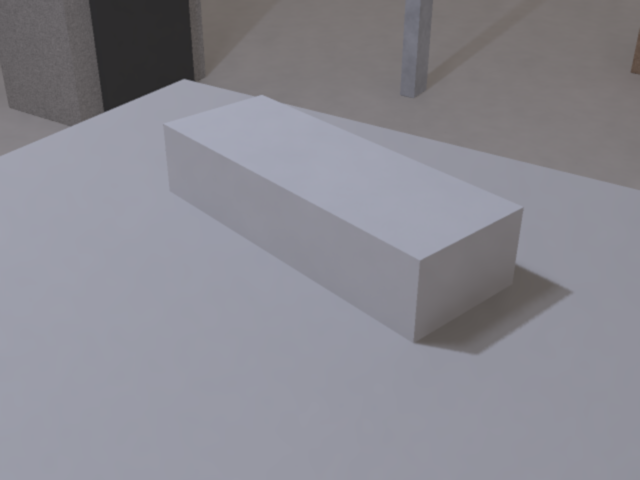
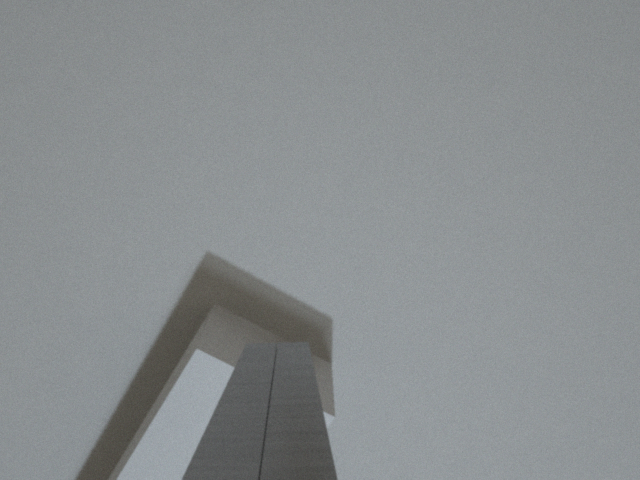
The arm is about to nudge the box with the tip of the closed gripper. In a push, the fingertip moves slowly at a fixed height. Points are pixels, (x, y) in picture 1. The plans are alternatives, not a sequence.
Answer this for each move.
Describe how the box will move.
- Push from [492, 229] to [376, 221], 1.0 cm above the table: It slides, and turns clockwise by about 15° (seen from above).
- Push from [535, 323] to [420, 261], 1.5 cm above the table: It slides along with almost no turn.
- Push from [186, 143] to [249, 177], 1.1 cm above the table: It slides along with almost no turn.
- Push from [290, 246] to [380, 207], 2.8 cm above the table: It slides, and turns counterclockwise by about 25° (seen from above).
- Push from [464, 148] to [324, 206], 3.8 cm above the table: It slides, and turns clockwise by about 35° (seen from above).
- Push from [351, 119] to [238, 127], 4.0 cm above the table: It slides, and turns counterclockwise by about 20° (seen from above).
